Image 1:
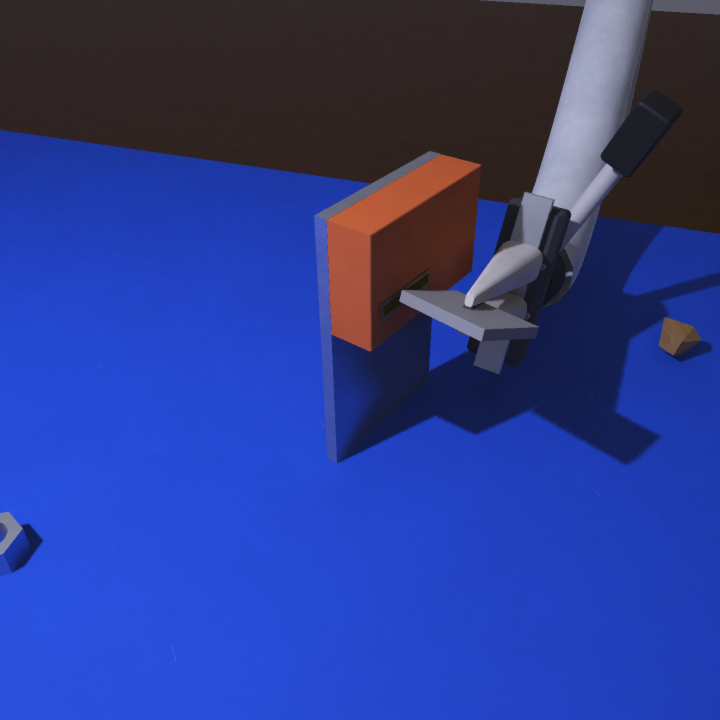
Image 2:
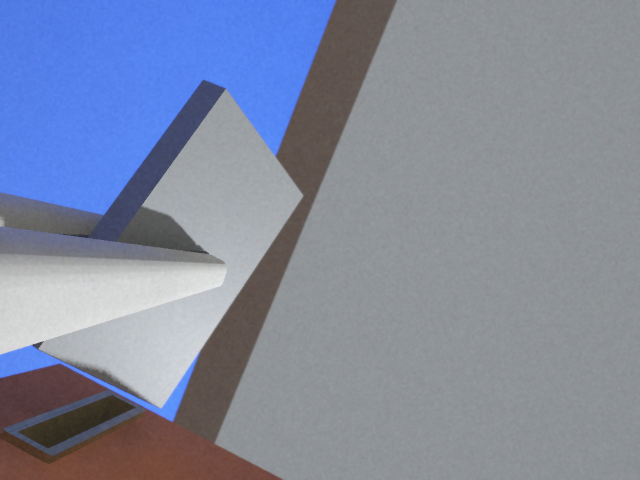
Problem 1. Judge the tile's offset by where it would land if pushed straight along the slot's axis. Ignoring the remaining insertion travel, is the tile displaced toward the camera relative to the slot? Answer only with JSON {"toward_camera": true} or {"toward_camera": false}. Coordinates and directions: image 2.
{"toward_camera": true}
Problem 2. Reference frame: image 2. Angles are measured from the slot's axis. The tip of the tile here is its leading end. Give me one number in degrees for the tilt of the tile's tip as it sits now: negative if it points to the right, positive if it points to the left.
+10°
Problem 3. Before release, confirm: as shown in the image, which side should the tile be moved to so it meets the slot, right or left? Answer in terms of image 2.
Right
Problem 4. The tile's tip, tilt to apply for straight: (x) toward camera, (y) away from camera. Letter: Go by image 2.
y
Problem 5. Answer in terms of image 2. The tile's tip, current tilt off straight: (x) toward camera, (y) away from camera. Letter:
x
